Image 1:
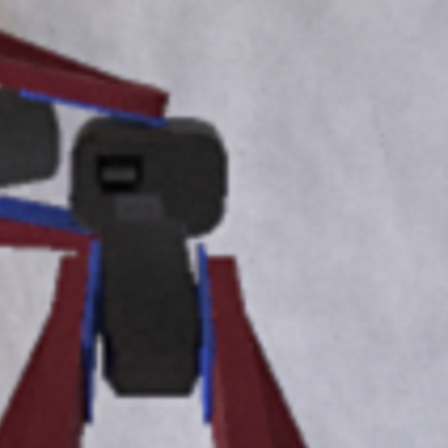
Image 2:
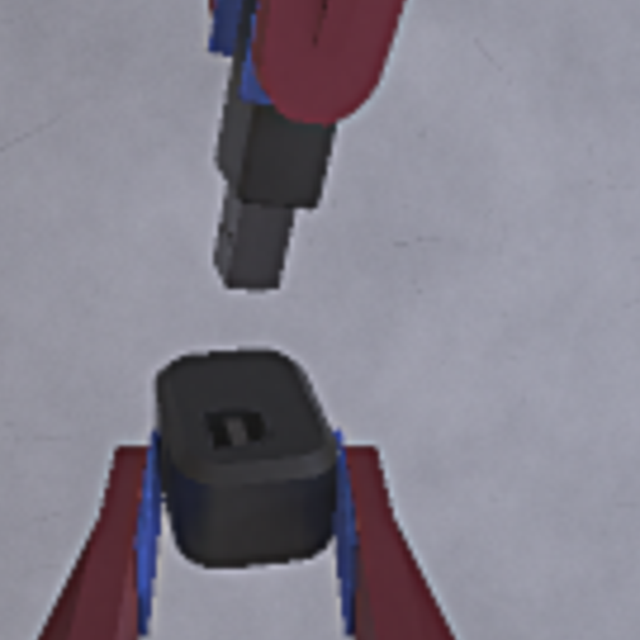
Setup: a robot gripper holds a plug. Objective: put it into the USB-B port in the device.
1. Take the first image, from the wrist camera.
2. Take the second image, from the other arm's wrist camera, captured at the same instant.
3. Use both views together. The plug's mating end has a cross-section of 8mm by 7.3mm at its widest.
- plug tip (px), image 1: (137, 212)
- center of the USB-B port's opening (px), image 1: (118, 176)
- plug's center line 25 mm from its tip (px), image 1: (144, 282)
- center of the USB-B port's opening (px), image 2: (237, 427)
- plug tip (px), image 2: (246, 278)
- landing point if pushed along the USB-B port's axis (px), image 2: (243, 410)
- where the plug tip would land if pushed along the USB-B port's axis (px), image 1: (137, 184)

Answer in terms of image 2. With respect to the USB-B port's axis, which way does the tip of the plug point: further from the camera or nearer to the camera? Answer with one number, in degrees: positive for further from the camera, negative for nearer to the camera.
-5

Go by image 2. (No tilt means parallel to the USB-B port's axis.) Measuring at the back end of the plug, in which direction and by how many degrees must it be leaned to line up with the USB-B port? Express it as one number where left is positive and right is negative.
+9°

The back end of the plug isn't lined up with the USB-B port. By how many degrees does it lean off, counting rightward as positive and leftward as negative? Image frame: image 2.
+9°

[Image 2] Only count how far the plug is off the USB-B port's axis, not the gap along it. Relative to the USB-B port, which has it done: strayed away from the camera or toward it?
away

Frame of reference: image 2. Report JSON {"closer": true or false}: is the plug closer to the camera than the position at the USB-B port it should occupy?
{"closer": false}
